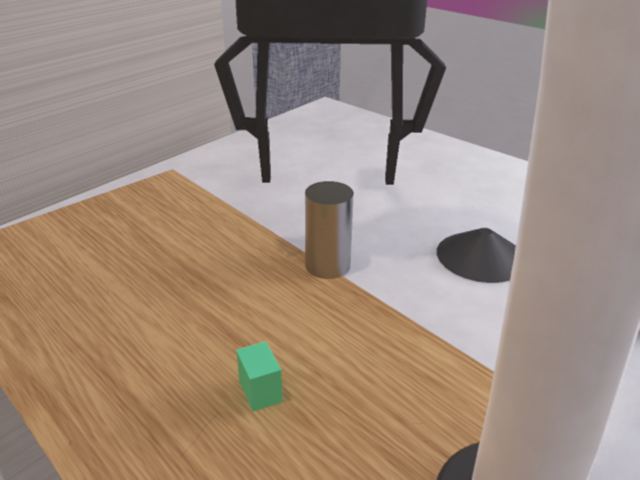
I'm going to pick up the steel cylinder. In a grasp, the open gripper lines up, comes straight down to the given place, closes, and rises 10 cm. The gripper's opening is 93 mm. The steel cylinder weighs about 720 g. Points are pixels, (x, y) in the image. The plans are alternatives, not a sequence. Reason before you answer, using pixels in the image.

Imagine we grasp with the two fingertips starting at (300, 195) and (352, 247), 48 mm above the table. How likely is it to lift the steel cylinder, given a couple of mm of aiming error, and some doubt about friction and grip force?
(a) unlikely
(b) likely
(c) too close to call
Way in: clear.
The fingers overlap it by 25 mm from their tips.
Width at the pads: 39 mm
Once gripped, the pads press on it head-on.
Weight: about 720 g
Center of mass: (328, 230), 4 mm horizontally from the middle of where it's gripped
The pads can hold that.
Answer: b

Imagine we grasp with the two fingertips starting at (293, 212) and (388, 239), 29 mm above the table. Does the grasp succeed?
Way in: clear.
The fingers overlap it by 44 mm from their tips.
They meet a corner or a slope.
That's too steep for friction to hold.
Answer: No.

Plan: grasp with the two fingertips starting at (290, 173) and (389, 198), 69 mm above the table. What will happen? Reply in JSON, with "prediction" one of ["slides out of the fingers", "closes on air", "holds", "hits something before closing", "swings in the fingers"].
Way in: clear.
The fingers overlap it by 4 mm from their tips.
They meet a corner or a slope.
That's too steep for friction to hold.
Answer: {"prediction": "slides out of the fingers"}

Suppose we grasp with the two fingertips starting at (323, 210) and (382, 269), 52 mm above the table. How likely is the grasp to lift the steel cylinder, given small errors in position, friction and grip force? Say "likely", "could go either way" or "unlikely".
Way in: a finger hits the steel cylinder at (318, 190).
Answer: unlikely

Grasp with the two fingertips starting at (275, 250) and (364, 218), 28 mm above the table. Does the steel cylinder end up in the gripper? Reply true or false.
Way in: clear.
The fingers overlap it by 45 mm from their tips.
Width at the pads: 38 mm
Once gripped, the pads press on it about 10° from head-on.
Weight: about 720 g
Center of mass: (328, 230), 10 mm horizontally from the middle of where it's gripped
The pads can hold that.
Answer: true
